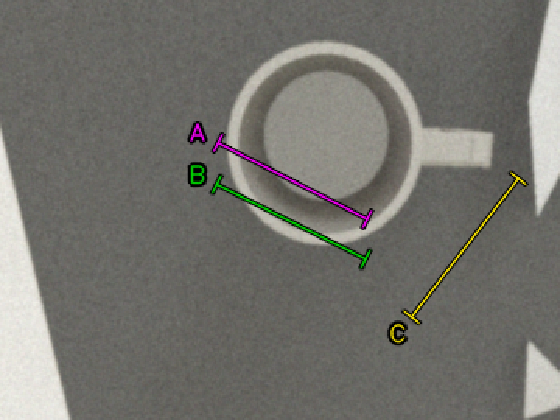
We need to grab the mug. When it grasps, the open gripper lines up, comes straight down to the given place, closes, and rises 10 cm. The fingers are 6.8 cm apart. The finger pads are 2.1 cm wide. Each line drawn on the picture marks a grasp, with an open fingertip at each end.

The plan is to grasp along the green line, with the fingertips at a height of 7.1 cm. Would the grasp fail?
Yes.
